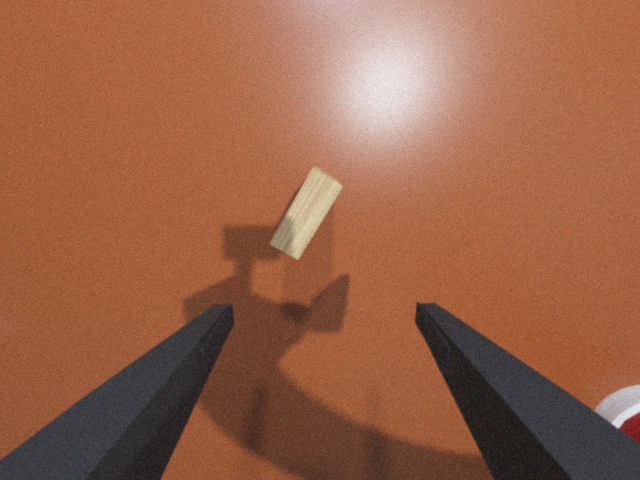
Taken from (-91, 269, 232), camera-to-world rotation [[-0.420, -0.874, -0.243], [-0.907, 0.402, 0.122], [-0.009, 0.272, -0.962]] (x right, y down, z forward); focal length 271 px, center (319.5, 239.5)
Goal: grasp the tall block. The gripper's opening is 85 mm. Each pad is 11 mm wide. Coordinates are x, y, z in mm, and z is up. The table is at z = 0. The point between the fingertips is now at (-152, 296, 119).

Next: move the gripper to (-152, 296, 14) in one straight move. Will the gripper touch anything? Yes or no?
No

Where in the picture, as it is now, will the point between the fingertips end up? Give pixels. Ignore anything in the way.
(323, 246)
